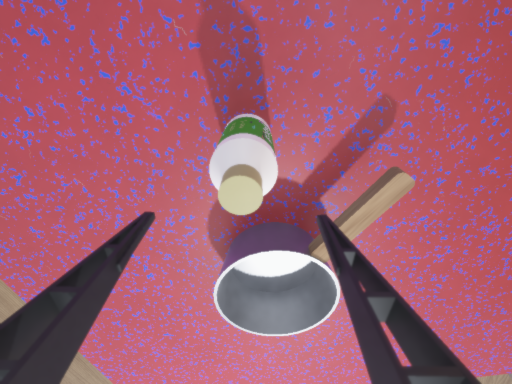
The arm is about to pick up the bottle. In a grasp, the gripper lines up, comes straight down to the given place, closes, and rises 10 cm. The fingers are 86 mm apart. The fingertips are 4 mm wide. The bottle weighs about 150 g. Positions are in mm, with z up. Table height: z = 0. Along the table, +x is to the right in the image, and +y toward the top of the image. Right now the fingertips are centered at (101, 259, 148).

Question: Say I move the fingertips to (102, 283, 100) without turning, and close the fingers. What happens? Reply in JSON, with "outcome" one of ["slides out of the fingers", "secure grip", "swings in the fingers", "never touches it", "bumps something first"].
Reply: {"outcome": "never touches it"}

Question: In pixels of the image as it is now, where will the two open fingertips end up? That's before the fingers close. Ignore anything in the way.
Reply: (177, 142) and (308, 145)

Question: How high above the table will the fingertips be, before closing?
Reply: 100 mm
